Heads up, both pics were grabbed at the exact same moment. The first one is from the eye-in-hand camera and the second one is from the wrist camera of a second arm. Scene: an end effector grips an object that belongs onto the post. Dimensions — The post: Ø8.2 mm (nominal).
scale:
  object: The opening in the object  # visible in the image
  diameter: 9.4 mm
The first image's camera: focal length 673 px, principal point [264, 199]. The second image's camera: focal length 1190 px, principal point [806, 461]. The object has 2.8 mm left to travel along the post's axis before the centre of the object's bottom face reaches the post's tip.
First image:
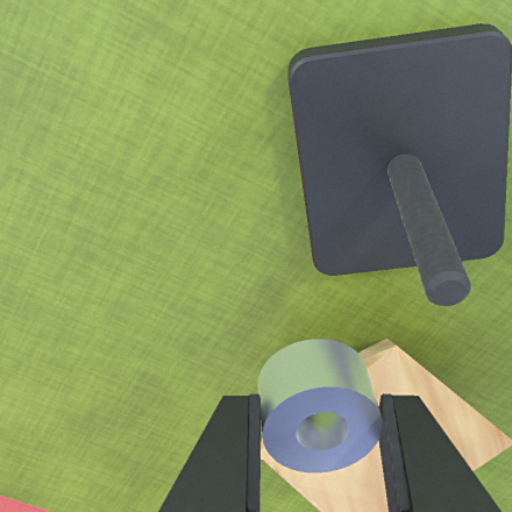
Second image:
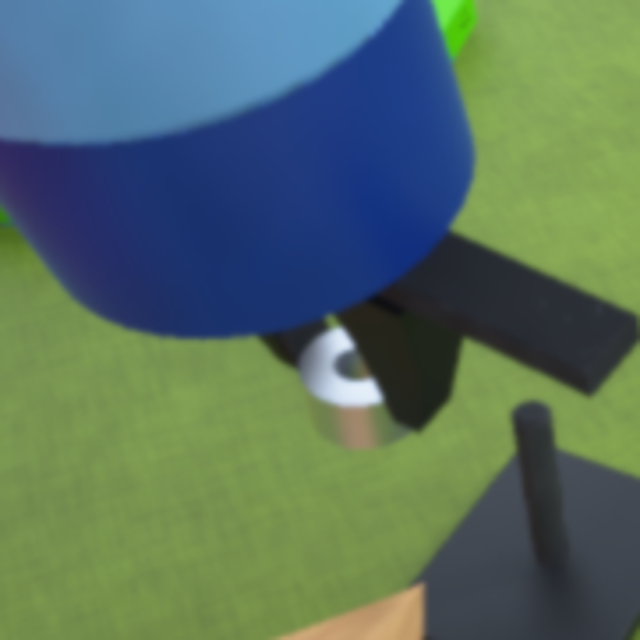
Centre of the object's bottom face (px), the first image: [312, 381]
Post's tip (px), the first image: [449, 293]
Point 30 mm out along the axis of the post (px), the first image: [498, 427]
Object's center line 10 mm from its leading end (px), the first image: [320, 421]
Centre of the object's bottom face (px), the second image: [367, 409]
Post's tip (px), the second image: [530, 410]
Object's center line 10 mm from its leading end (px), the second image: [361, 373]
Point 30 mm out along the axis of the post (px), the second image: [513, 294]
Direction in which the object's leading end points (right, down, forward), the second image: [-0.16, 0.66, 0.74]
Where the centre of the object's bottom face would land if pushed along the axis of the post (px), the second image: [370, 419]
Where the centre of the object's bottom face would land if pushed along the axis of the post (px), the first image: [312, 370]

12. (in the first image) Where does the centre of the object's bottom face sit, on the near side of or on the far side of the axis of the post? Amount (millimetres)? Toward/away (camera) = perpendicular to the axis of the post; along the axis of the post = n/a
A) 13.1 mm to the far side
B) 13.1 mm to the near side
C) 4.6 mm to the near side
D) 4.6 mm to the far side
A

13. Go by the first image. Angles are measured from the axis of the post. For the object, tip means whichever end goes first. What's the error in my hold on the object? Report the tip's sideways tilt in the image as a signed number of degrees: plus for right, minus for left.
-5°

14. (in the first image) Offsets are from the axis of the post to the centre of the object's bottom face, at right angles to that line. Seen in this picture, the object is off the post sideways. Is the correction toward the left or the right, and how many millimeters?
Toward the right, 27.9 mm

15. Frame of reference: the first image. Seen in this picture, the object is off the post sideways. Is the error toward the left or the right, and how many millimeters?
Toward the left, 27.9 mm
